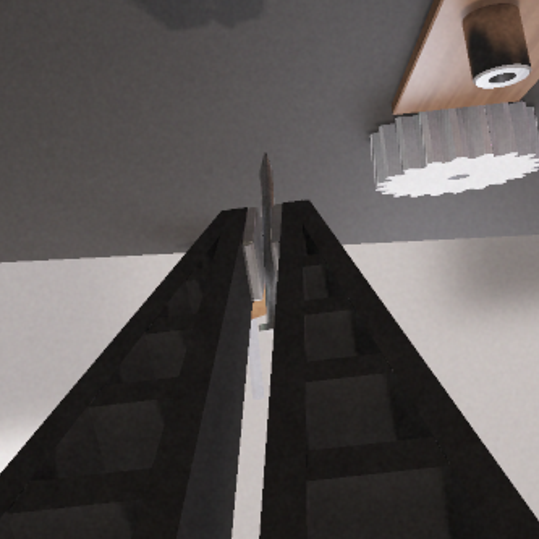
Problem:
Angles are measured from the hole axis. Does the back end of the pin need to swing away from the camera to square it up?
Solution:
Yes
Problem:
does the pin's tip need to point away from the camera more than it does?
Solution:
no
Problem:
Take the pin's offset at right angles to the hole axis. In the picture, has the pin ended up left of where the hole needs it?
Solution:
Yes
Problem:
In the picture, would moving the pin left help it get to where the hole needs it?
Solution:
No
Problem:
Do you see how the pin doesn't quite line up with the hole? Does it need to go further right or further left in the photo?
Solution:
It needs to go further right.
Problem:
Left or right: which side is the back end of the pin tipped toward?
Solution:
Left
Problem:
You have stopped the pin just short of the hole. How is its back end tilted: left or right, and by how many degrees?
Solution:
Left, 2°
